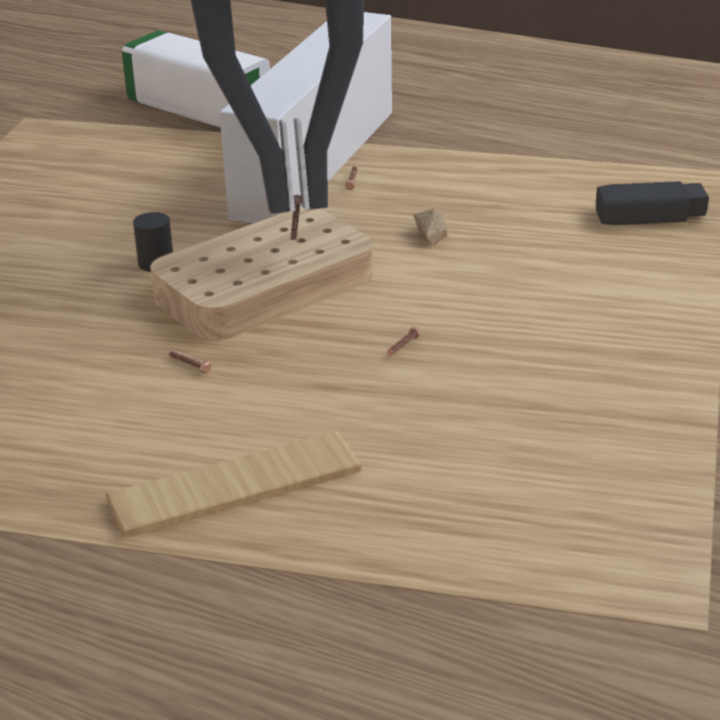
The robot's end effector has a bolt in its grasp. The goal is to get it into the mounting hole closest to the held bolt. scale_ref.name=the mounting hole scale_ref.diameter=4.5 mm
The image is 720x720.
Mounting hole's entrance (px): [292, 261]
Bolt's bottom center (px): [293, 238]
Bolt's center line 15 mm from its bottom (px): [296, 207]
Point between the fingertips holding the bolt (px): [298, 209]
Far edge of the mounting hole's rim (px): [292, 259]
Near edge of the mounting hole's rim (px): [292, 264]
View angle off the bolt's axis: 63°
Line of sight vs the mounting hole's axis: 61°
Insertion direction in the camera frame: [0.02, 0.84, 0.54]
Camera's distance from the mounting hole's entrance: 62.4 cm
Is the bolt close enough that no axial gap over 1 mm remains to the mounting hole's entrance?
No
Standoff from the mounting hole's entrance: 11.2 mm
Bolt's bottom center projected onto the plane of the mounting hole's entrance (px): [294, 261]
